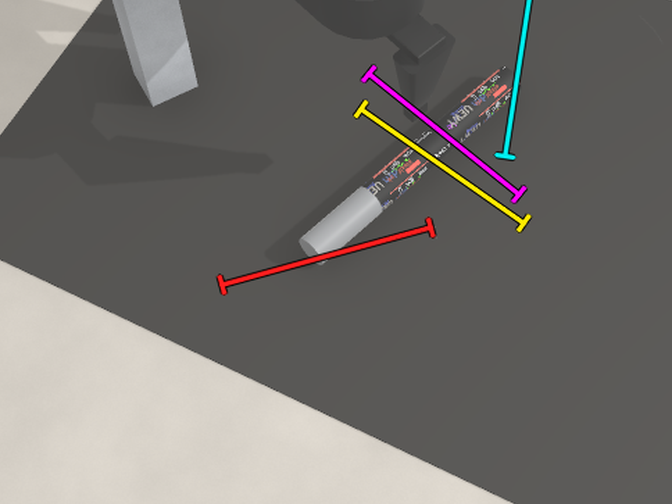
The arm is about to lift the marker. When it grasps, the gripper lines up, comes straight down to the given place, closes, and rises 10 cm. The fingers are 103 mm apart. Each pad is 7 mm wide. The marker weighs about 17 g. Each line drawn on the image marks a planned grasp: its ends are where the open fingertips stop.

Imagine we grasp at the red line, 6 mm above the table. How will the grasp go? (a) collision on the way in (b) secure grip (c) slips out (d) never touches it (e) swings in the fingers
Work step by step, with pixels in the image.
Open fingertips: (222, 284) and (430, 227)
Way in: clear.
The fingers overlap it by 10 mm from their tips.
They meet a corner or a slope.
That's too steep for friction to hold.
Answer: c
